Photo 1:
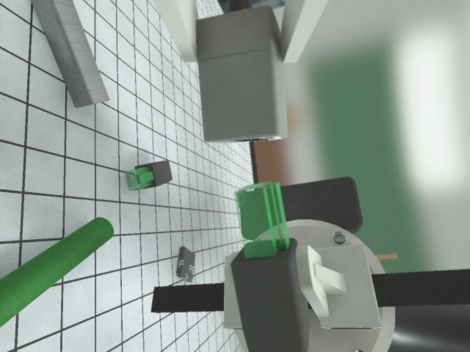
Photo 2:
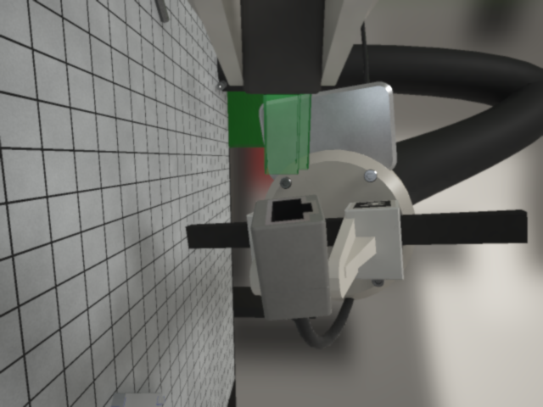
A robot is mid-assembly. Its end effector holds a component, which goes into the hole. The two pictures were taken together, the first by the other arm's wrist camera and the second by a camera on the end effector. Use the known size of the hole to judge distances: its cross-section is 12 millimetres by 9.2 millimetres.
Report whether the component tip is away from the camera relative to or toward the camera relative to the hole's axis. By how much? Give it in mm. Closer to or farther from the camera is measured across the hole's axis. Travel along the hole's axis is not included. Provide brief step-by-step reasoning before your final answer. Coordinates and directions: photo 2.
Photo 2: tip at x=281, y=166, hole at x=287, y=209
Photo 1: tip at x=253, y=186, hole at x=249, y=140
Let g be the gap along the axis, d the offset away from photo 2's camera, and s the offset to the right in photo 2
s ≈ -0.1 mm
In photo 2 it looks 9.0 mm out along the axis: 0.92 g + 0.39 d = 9.0
In photo 1 it looks 10.6 mm out along the axis: 1.0 g - 0.04 d - 0.01 s = 10.6
Solving: g = 10.5 mm, d = -1.8 mm
So: 1.8 mm toward
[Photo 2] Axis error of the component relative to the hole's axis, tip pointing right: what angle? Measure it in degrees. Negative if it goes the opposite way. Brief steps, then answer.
Tip at x=281, y=166
20 mm back along its center line: x=282, y=63
If it were straight, that would be at x=269, y=64
The difference has a component of 12.3 px right
At about 5.34 px/mm, that's 12.3 / 5.34 = 2.3 mm
Its rear end leans asin(2.3 / 20) = 7° that way, so its tip points left
So: -7
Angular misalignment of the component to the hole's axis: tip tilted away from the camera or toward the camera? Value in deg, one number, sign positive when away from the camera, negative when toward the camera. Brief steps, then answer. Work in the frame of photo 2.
If it were straight, the component would be seen about 74° from end-on
It's seen about 74° from end-on
Its rear end leans 74 - 74 = 0°
So: 0
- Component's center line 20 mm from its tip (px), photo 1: x=269, y=269
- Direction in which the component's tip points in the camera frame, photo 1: [-0.18, -0.98, -0.04]
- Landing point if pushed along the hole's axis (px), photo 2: x=286, y=212
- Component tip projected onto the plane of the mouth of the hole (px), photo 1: x=250, y=140
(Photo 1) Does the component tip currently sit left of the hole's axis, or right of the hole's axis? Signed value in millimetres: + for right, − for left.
0.4
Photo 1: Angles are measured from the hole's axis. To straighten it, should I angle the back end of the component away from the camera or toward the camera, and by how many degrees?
Away from the camera, 2 degrees
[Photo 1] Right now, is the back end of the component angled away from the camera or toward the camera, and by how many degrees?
Toward the camera, 2 degrees
